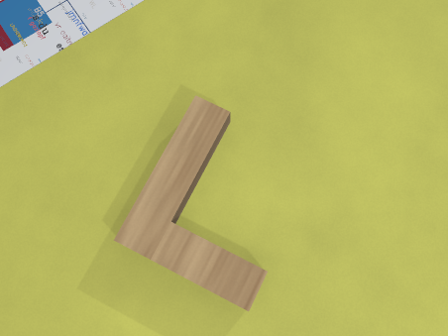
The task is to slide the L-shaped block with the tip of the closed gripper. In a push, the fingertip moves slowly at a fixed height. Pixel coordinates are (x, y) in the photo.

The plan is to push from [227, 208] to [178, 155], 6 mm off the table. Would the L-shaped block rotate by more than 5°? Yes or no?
Yes
